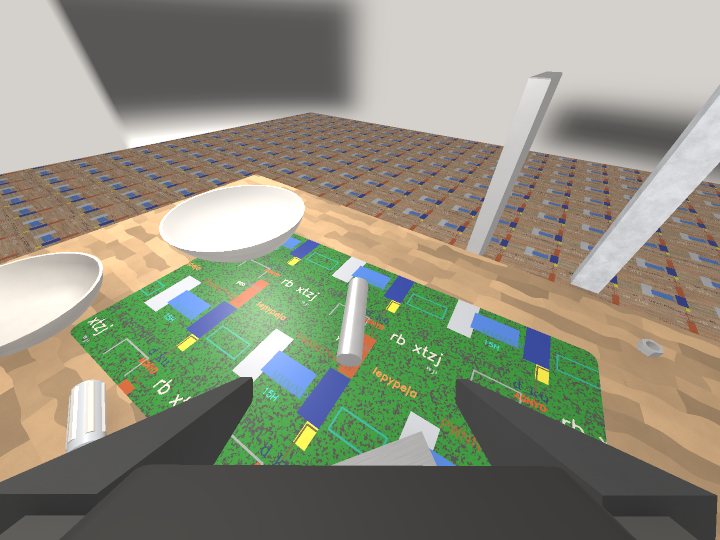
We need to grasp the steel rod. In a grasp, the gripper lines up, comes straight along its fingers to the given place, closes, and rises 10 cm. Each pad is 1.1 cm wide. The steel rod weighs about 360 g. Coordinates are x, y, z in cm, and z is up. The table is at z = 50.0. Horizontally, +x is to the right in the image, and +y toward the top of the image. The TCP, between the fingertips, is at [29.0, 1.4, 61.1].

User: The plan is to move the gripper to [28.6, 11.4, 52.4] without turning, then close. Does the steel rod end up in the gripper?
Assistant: No.
